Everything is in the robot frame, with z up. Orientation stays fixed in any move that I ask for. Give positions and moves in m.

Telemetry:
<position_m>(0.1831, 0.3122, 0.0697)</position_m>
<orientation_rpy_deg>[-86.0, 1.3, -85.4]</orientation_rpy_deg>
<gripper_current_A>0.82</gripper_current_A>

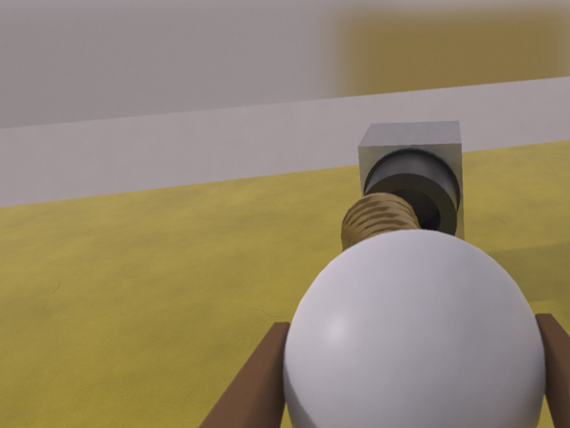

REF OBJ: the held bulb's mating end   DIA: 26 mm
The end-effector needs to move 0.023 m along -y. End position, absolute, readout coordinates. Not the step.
(0.1831, 0.2892, 0.0697)
